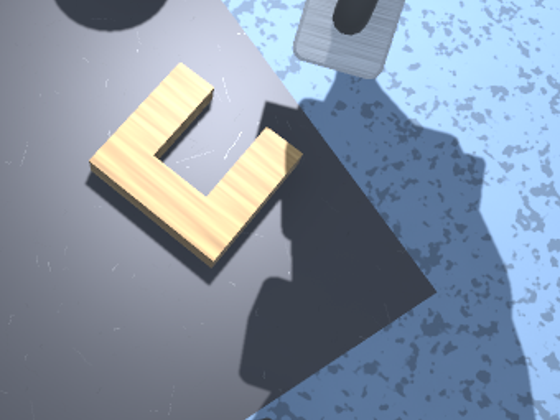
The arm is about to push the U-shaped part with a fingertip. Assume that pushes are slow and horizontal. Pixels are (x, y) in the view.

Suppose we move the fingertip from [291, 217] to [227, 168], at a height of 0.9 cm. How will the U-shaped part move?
It slides, and turns counterclockwise by about 15° (seen from above).

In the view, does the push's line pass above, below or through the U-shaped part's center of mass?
Above it

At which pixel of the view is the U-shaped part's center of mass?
[189, 168]

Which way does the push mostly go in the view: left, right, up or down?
left
